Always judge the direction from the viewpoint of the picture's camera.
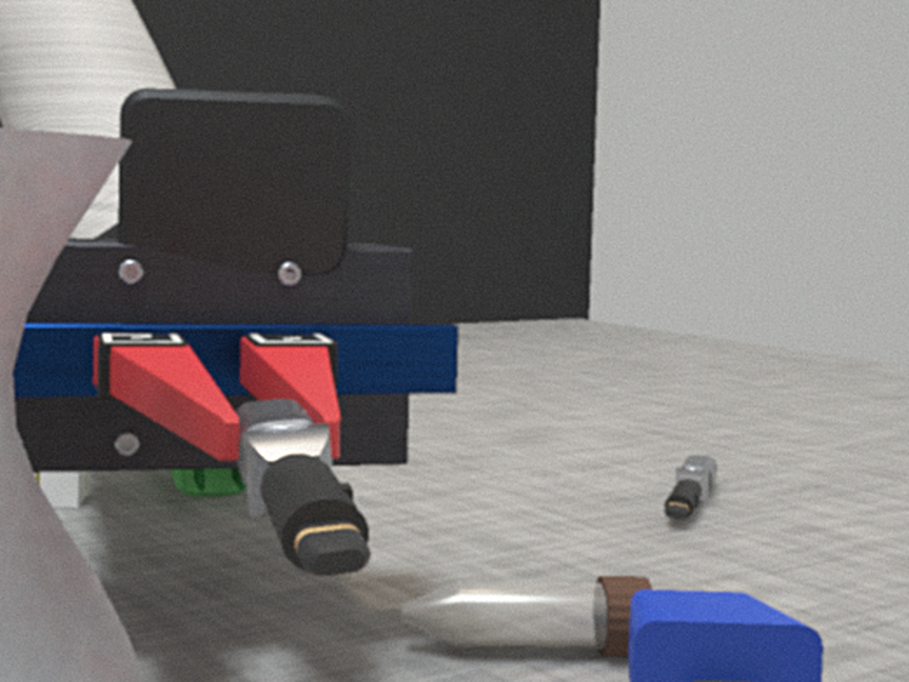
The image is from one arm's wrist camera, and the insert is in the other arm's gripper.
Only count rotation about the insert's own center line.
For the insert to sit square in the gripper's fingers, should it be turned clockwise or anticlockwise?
clockwise

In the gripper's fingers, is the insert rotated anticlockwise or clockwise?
anticlockwise
